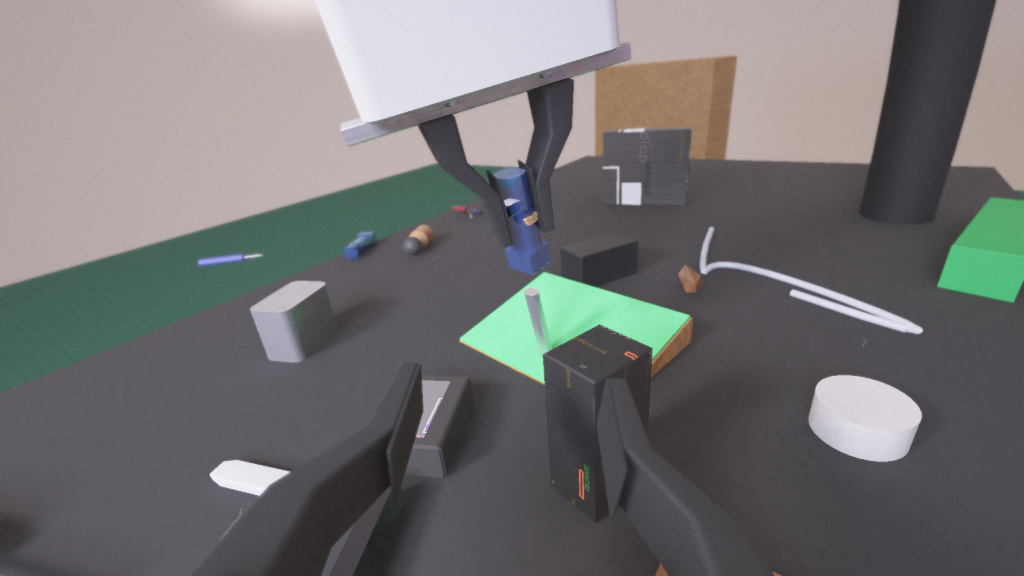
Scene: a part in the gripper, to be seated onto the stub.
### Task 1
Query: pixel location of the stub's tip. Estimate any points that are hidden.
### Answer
(531, 291)

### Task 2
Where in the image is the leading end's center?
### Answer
(530, 264)

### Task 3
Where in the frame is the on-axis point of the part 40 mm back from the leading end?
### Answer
(510, 180)

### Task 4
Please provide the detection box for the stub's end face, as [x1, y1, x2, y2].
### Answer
[523, 287, 538, 295]

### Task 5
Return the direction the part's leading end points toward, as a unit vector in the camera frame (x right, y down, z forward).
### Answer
[0.22, 0.80, 0.55]

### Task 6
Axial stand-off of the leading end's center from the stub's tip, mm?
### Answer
21 mm

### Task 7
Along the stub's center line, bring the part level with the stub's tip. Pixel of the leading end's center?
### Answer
(539, 302)

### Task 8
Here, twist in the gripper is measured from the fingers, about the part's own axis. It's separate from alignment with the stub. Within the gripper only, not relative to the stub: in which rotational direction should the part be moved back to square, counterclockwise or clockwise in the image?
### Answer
Clockwise

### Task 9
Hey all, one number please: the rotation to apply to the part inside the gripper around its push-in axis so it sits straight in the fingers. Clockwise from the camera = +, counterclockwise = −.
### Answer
27°

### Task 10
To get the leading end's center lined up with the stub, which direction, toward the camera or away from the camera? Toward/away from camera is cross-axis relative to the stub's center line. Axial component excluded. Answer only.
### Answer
Away

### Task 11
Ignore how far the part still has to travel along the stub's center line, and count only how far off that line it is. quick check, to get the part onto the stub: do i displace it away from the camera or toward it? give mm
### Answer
away from the camera, 11 mm

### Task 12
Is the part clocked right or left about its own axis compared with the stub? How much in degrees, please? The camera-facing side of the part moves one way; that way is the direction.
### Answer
0°

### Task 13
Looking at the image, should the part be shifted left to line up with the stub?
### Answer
Yes

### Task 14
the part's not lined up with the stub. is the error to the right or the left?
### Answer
to the right
